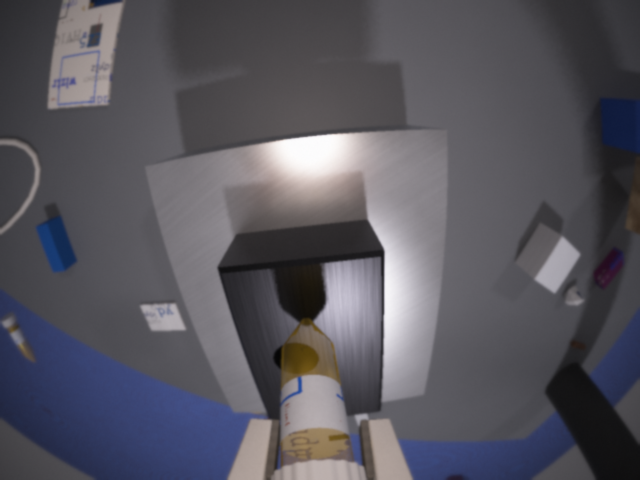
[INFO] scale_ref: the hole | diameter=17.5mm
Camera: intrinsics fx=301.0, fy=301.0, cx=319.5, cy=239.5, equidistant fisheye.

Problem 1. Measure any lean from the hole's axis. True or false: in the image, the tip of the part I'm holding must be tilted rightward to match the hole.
True
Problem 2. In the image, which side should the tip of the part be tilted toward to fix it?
Right
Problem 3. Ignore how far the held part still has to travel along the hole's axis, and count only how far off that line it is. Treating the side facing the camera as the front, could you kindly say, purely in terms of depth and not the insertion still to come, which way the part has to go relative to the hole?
Toward the back
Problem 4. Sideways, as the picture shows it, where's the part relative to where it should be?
Too far right
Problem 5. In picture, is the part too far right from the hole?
Yes
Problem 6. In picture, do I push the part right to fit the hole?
No
